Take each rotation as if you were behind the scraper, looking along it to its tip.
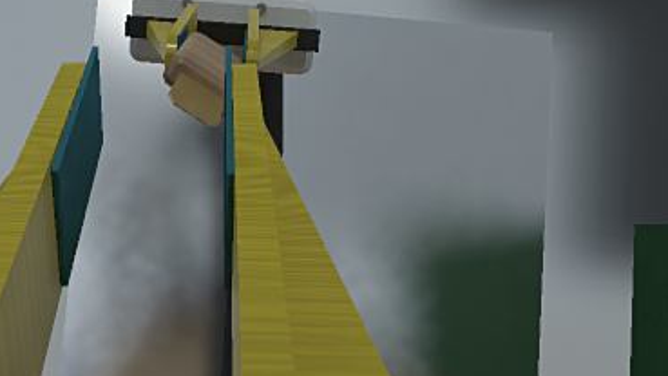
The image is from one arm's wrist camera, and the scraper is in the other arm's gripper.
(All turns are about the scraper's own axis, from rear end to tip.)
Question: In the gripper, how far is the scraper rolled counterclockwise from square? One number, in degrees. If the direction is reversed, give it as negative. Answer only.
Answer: 28
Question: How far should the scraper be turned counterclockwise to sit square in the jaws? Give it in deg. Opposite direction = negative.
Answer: -28
